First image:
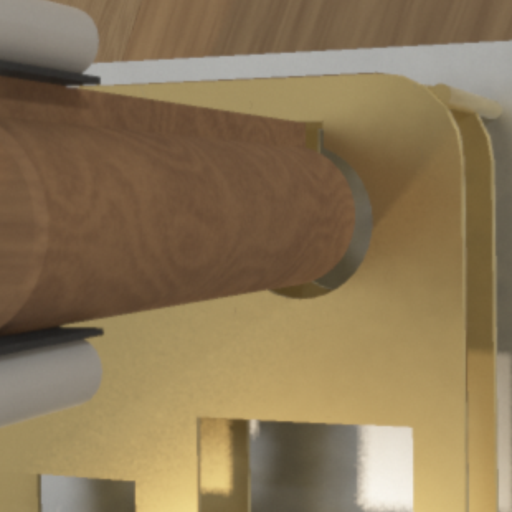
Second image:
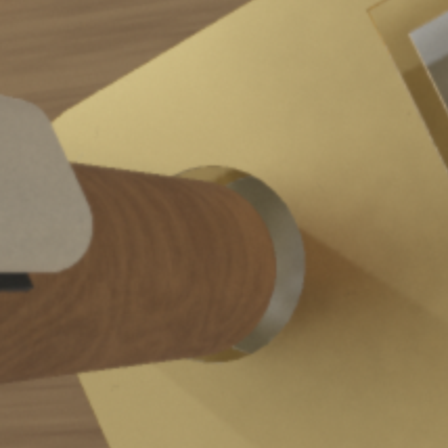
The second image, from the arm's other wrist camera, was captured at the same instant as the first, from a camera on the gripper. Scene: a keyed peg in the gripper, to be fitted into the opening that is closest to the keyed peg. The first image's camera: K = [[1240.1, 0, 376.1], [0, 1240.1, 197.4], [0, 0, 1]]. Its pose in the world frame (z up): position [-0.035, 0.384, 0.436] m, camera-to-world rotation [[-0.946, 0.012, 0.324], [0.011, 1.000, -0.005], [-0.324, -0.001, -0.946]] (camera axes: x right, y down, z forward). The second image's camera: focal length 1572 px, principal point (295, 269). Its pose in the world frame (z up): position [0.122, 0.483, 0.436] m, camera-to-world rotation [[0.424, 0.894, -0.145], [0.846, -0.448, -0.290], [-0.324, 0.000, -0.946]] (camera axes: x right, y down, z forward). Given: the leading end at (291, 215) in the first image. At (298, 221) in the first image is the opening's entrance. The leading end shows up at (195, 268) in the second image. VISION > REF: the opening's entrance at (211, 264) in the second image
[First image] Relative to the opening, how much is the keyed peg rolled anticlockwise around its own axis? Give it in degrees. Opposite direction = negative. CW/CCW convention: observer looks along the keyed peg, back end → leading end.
0
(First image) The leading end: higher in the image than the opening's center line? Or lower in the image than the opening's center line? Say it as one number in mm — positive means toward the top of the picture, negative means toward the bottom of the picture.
1.5
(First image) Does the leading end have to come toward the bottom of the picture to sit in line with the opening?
yes
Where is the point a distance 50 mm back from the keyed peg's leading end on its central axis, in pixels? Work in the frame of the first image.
(188, 218)
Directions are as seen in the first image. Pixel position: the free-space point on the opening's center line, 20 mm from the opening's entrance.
(263, 223)
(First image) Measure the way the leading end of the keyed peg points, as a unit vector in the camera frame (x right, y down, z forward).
[0.32, 0.00, 0.95]
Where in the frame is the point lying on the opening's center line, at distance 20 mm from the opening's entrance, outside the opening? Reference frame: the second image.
(166, 264)
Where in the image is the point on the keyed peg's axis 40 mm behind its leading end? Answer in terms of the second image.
(96, 268)
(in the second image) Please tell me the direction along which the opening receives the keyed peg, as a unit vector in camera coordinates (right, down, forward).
[0.32, 0.00, 0.95]
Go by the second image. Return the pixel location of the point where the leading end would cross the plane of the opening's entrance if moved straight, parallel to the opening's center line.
(204, 268)
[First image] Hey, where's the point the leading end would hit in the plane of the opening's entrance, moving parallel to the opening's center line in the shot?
(298, 215)
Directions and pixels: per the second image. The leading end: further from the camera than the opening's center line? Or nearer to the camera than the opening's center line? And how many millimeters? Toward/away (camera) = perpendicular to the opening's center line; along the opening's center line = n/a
further, 1.3 mm
